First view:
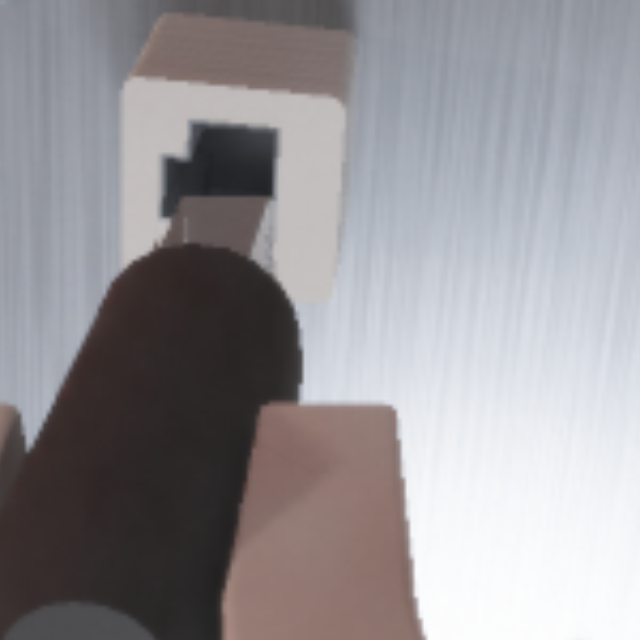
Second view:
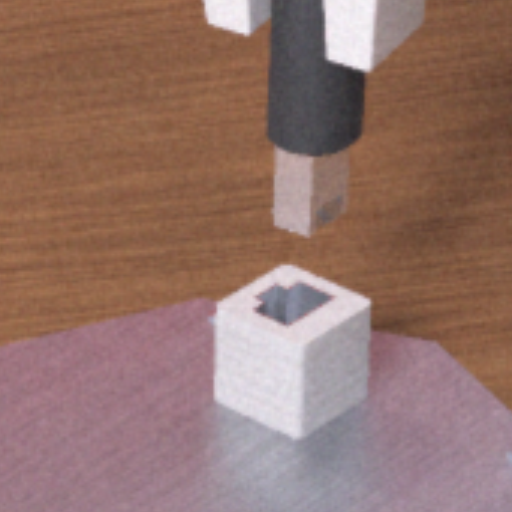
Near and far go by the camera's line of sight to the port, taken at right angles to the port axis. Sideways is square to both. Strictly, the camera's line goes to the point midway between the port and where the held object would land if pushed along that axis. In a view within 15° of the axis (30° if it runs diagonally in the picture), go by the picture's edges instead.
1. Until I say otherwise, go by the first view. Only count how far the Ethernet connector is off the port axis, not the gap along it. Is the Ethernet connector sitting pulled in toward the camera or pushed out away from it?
Pulled in toward the camera, 1.4 mm.

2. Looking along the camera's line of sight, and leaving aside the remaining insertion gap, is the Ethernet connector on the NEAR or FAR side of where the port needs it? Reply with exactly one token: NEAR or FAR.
NEAR

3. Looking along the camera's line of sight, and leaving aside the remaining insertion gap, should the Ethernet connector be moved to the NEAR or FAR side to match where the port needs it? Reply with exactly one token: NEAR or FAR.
FAR

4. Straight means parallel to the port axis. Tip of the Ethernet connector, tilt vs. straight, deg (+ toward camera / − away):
-2°

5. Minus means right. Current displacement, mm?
-1.8 mm

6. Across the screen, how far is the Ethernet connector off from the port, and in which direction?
1.8 mm to the right

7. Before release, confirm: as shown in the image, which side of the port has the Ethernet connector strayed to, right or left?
Right

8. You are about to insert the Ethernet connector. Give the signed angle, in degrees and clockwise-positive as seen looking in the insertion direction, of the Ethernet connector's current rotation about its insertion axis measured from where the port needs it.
-7°

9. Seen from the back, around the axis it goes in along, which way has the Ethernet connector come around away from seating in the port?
Counterclockwise

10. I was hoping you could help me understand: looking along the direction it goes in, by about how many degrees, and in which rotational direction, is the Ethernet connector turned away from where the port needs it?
7° counterclockwise
